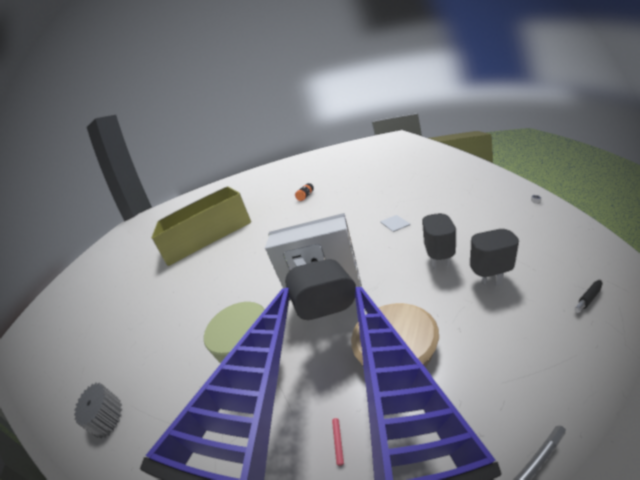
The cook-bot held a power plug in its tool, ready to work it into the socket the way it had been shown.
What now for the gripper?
Swing the power plug's rear end 20° left and 6° away from the camera, pivoting on its tip. Turn it 14° counterclockwise, as seen from its rear end. Then push it straight in.
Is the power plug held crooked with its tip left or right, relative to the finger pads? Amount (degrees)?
Left, 21°
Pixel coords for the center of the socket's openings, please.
[306, 262]
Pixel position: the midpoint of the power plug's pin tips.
[305, 266]
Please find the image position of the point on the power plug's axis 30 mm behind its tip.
[321, 290]
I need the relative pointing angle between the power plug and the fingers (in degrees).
21°
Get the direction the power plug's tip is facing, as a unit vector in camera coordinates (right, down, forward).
[-0.35, -0.41, 0.85]
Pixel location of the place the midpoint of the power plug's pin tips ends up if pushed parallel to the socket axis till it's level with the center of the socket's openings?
[306, 262]
